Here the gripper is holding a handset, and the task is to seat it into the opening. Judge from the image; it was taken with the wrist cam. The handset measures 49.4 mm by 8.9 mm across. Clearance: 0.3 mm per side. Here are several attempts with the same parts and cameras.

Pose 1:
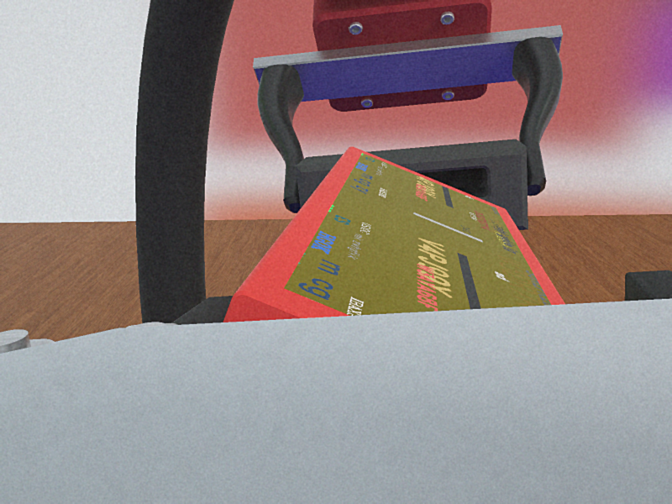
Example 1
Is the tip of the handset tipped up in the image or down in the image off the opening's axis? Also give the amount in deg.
0.0 degrees

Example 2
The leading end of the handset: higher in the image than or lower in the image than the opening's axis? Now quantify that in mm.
3 mm higher

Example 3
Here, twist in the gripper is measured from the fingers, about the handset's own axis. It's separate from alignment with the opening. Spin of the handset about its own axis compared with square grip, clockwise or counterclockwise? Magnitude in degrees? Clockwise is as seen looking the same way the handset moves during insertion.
27.2 degrees clockwise

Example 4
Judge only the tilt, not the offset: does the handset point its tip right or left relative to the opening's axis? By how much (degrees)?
0.0 degrees

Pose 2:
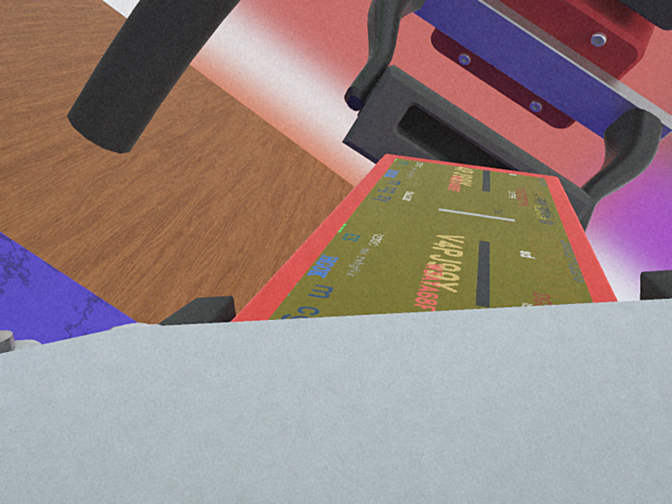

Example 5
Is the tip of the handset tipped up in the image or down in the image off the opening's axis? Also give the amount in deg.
1.3 degrees up

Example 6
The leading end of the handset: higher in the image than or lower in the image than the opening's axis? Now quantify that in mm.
3 mm lower

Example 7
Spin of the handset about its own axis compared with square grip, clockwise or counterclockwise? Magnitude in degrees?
11.5 degrees clockwise

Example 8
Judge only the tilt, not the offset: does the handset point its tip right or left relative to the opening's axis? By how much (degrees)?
4.2 degrees right

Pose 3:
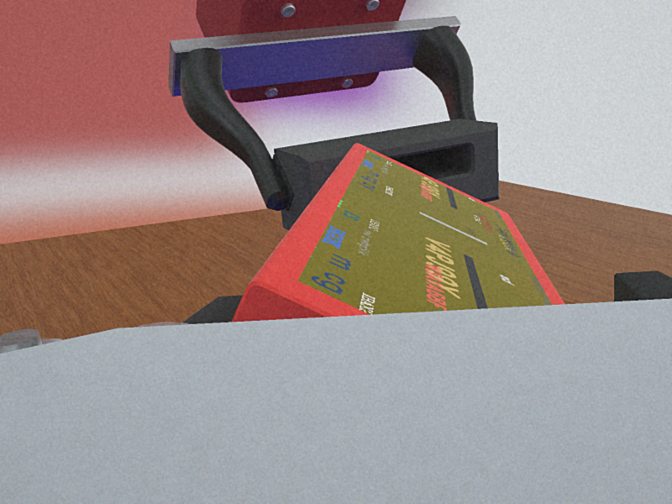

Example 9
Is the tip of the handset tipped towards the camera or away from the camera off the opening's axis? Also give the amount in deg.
31.0 degrees away

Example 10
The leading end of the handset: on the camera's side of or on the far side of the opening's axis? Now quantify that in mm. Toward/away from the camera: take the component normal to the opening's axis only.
7 mm to the camera's side

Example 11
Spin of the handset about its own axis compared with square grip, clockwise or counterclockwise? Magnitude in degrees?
30.0 degrees clockwise

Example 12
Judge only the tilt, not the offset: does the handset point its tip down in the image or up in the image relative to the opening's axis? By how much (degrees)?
9.1 degrees up

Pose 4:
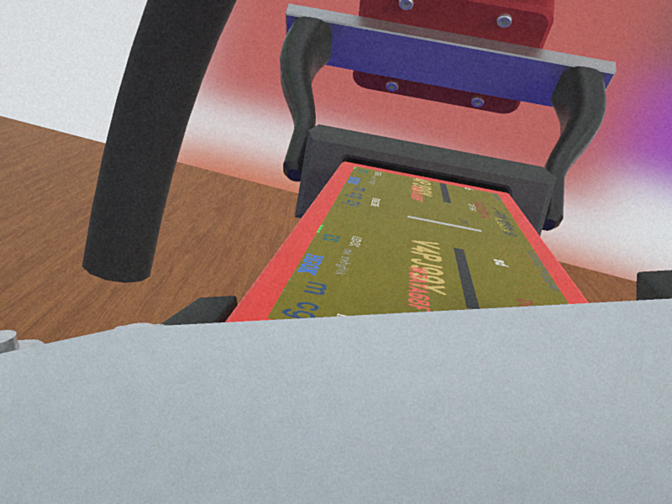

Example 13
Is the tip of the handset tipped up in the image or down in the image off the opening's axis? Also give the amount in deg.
0.0 degrees

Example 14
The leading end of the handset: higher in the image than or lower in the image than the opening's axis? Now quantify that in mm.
0 mm

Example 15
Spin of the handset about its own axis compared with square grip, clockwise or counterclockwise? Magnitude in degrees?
15.7 degrees clockwise

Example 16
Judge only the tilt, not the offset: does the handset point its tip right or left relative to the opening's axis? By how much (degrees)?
0.1 degrees left

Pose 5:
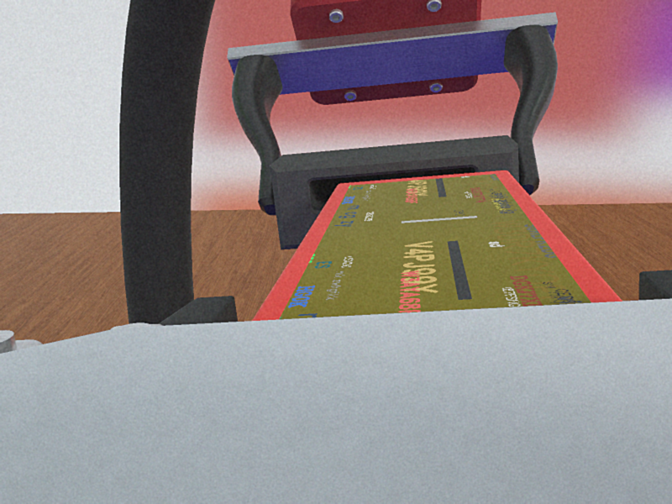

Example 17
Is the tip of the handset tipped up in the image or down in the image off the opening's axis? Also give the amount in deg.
1.0 degrees down

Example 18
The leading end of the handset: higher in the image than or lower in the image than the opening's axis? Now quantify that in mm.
1 mm higher

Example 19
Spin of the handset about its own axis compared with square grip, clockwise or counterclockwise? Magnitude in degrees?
0.0 degrees

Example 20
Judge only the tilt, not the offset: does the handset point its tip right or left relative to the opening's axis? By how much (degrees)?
0.4 degrees right

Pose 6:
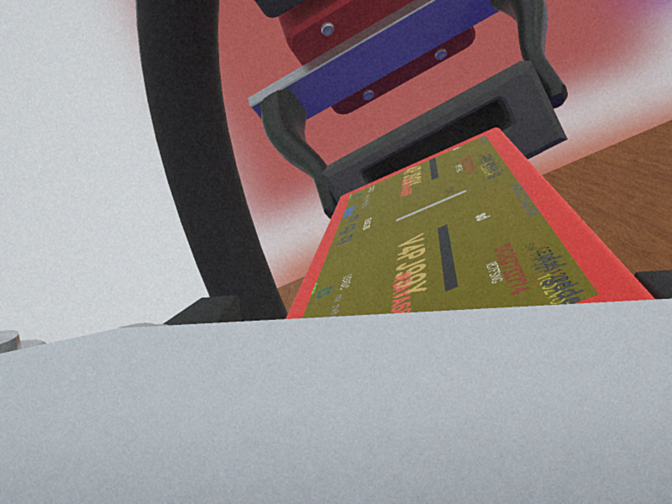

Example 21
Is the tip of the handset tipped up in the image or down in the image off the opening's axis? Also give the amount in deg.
2.3 degrees up

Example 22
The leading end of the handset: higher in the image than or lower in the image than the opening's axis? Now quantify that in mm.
5 mm lower

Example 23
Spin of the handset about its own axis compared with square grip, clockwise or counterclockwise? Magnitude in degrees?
19.7 degrees counterclockwise

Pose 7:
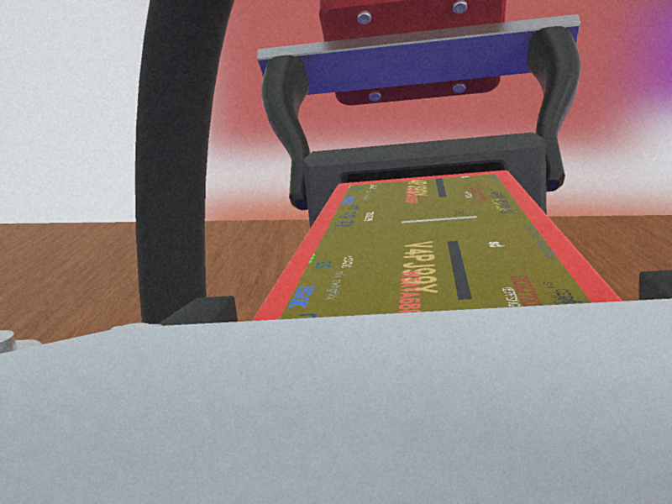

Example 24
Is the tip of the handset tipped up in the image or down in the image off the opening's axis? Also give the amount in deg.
0.0 degrees

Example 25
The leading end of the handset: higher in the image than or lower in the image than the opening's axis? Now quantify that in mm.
0 mm

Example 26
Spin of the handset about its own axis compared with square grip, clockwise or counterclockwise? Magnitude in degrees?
0.0 degrees

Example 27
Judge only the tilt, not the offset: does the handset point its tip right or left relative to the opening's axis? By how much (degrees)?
0.0 degrees
